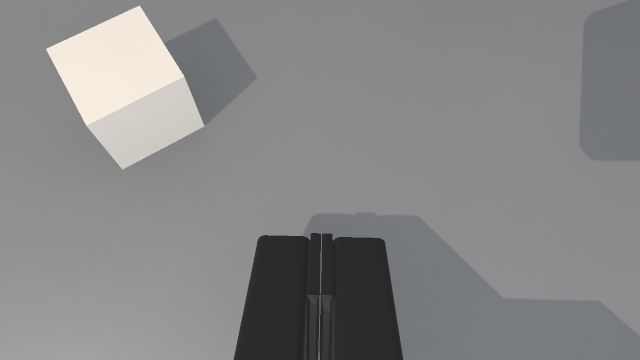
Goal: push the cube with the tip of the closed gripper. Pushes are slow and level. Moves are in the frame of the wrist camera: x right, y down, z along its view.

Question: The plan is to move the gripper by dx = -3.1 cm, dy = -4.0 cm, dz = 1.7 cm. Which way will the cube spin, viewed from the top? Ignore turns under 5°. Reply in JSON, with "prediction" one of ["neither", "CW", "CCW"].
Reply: {"prediction": "CCW"}
